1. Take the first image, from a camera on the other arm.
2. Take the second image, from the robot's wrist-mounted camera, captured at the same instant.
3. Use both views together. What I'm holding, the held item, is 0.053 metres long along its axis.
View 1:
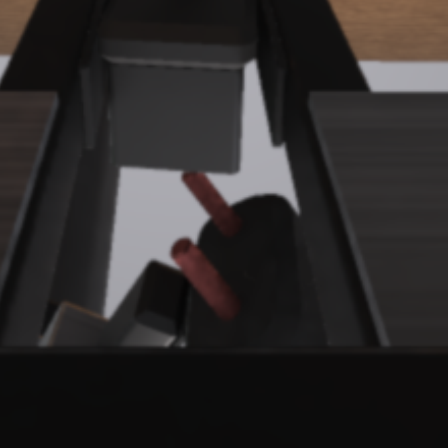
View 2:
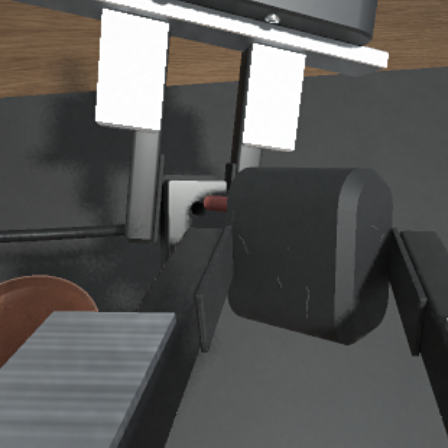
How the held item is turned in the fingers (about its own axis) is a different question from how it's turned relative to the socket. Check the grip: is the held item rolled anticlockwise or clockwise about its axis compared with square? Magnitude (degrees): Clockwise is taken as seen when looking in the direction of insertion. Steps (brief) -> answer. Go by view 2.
Across its leading end, its midline runs from (208, 195) to (208, 274)
Square in the fingers, that would run from (207, 195) to (209, 274)
So it's rolled about 1° clockwise
So: Clockwise, 1°
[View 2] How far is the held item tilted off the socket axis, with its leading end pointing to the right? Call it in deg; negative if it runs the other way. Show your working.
Leading end at (208, 235)
50 mm back along its center line: (361, 256)
If it were straight, that would be at (250, 267)
The difference has a component of 125.2 px to the right
At about 4.45 px/mm, that's 125.2 / 4.45 = 28.1 mm
Its tail end leans asin(28.1 / 50) = 34° that way, so its leading end points to the left
So: -34
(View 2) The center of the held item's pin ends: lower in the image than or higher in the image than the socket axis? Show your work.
Leading end at (208, 235), socket at (198, 237)
Gap along the axis ≈ 19.8 mm
Pushed straight in, it lands at (198, 228)
Its miss has a component of 9.5 px toward the top of the picture
Scale that way ≈ 2.98 px/mm
Offset = 9.5 / 2.98 = 3.2 mm
So: Higher
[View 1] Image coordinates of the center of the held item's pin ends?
(184, 205)
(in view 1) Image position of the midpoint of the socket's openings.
(186, 101)
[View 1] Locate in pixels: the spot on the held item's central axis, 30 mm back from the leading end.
(270, 315)
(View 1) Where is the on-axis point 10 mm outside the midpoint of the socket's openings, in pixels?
(186, 149)
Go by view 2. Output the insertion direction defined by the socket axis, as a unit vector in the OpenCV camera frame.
[-0.36, -0.11, 0.93]
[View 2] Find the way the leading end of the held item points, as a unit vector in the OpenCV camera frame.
[-0.82, -0.09, 0.56]
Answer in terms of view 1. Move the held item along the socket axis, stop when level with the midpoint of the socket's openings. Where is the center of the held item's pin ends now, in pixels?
(184, 111)
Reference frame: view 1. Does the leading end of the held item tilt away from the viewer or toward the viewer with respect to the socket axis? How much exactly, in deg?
Away, 3°
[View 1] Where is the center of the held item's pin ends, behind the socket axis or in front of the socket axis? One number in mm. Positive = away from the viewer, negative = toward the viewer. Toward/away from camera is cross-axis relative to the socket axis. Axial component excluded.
-3.2
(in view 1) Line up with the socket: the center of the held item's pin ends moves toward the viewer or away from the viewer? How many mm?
Away, 3.2 mm
